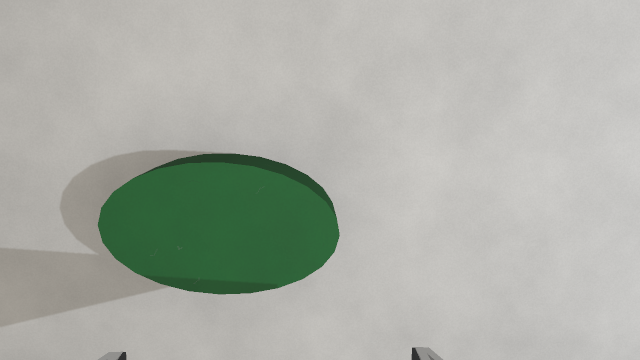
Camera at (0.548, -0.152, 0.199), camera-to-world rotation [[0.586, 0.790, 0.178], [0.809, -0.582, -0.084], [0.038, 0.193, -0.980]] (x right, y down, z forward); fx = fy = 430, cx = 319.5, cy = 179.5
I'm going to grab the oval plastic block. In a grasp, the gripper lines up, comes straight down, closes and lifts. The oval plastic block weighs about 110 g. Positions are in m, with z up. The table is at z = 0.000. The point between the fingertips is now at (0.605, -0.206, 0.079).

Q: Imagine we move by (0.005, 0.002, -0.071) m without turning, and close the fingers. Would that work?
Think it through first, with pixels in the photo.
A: Open fingertips: (199, 273) and (384, 271)
Their height above the table: 0.009 m
Way in: a finger hits the oval plastic block at (188, 286).
Answer: No

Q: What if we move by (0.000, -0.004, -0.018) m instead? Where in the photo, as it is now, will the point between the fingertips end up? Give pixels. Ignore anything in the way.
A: (266, 331)

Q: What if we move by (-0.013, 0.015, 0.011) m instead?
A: (282, 314)

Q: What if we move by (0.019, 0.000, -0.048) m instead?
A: (306, 320)

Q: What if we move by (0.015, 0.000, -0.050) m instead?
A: (300, 311)
